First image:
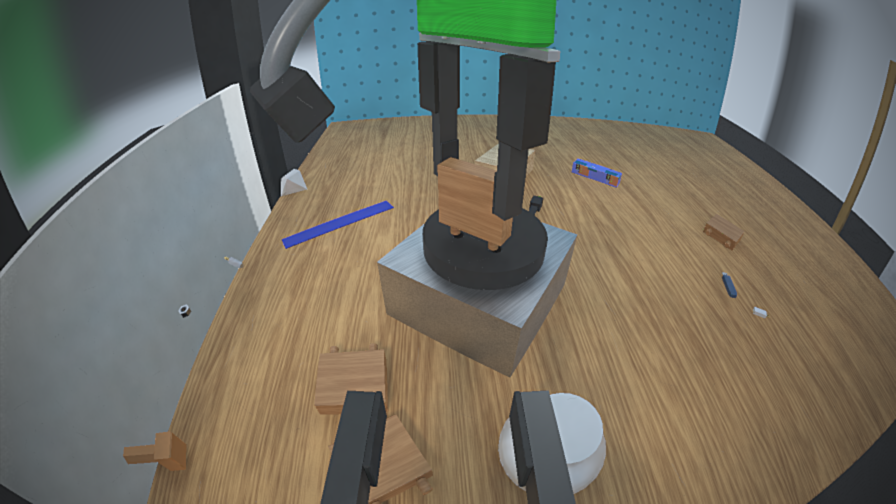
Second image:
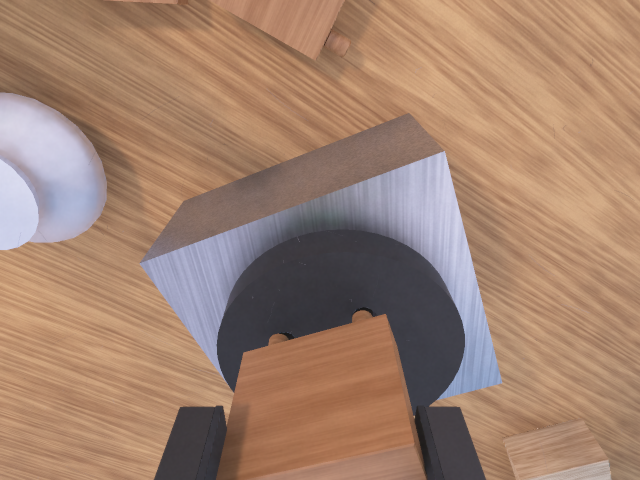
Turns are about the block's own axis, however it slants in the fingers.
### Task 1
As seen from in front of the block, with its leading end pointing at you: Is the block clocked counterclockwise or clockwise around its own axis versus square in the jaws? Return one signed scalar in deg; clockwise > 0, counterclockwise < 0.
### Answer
20
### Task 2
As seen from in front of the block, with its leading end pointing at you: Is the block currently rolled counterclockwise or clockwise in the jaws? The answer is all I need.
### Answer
clockwise
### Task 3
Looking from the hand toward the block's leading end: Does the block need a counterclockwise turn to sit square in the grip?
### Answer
no
